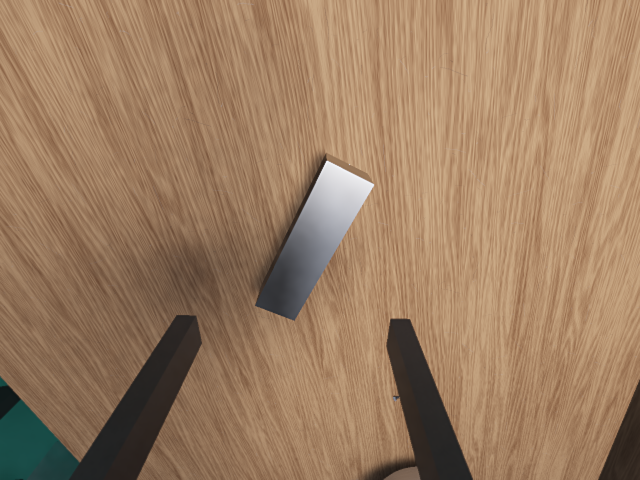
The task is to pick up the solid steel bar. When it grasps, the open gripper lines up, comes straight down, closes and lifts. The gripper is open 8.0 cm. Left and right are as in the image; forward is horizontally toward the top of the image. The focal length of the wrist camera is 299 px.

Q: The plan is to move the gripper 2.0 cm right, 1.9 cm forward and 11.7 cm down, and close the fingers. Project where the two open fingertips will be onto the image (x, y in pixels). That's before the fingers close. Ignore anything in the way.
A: (278, 199) and (385, 200)

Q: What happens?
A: It swings in the fingers, since they grip too far from its center of mass.
